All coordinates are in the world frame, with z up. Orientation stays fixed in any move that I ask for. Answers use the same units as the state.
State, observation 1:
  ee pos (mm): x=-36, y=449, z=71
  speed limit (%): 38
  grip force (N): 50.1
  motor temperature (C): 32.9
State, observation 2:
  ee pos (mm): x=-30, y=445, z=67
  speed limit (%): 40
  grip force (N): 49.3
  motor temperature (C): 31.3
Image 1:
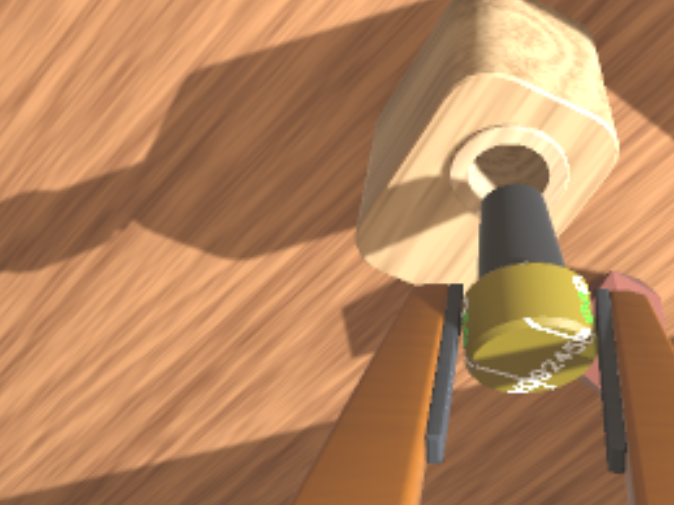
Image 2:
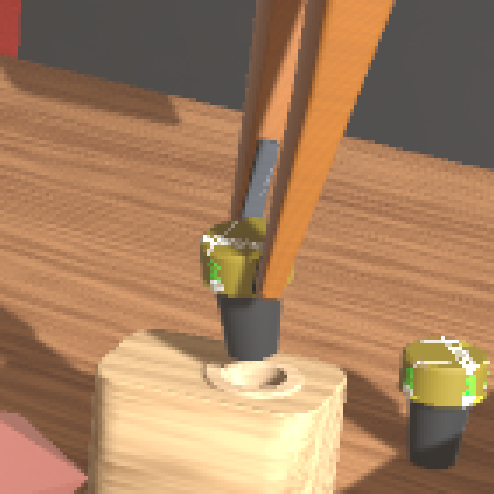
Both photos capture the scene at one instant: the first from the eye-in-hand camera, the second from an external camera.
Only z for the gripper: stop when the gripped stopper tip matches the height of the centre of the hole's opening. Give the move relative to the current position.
x=0, y=0, z=-7
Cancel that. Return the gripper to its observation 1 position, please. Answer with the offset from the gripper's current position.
x=-6, y=4, z=4
